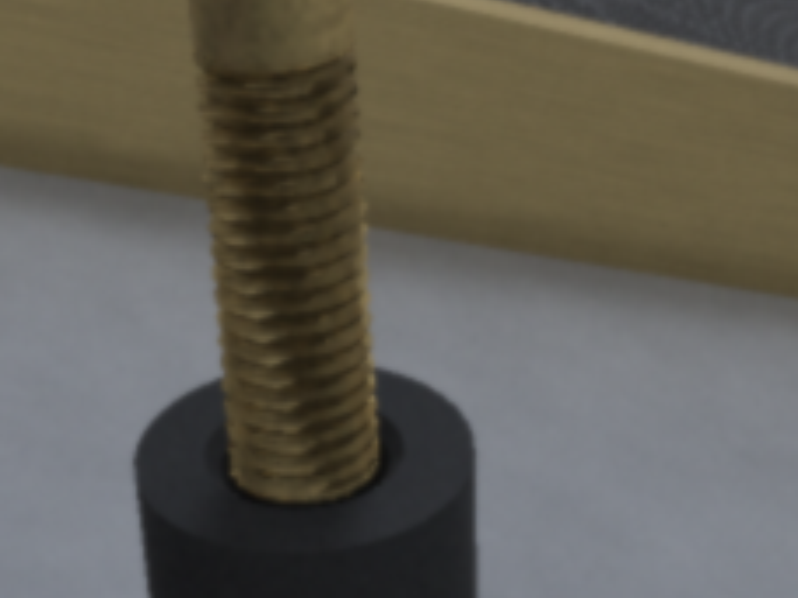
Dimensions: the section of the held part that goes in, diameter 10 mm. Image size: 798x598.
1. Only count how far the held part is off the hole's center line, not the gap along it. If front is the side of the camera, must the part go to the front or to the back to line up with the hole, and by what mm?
To the back, 2 mm.
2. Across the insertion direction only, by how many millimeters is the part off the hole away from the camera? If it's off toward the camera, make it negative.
-2 mm
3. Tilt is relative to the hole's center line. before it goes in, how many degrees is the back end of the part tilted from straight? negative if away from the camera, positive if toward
-2°
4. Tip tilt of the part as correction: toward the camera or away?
As correction, the tip should be tilted 2° away from the camera.
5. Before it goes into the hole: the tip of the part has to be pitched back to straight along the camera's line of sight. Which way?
Away from the lens
